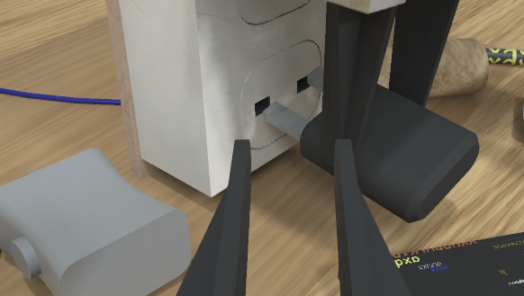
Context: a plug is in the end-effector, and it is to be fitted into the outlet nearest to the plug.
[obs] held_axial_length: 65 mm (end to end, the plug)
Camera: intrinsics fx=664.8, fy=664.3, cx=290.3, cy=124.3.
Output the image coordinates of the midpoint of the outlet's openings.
(283, 94)

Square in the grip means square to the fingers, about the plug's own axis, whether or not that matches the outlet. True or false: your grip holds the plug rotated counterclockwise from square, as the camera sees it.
True

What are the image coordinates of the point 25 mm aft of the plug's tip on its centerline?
(346, 122)

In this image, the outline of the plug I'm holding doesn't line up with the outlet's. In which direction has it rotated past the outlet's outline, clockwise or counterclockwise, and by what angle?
Counterclockwise, 16°.

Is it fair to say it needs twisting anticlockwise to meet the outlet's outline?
No

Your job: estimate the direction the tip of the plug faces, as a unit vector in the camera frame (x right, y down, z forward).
[-0.72, -0.43, 0.54]

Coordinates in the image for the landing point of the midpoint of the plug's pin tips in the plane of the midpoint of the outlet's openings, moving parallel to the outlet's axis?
(283, 88)

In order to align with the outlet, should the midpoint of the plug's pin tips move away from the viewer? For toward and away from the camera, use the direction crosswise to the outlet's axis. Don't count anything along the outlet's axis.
yes

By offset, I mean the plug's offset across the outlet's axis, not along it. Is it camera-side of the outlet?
Yes.

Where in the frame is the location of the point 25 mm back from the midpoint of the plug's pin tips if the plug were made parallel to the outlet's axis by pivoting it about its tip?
(349, 114)

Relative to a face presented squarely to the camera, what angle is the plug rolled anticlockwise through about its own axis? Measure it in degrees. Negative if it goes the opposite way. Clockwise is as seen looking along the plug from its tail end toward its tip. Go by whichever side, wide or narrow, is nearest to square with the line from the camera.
-35

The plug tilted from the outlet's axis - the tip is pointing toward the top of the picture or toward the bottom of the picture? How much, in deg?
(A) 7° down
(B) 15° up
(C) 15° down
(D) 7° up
D

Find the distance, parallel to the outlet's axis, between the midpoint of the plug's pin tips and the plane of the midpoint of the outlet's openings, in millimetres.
3 mm

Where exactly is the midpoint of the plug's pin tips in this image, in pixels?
(291, 91)
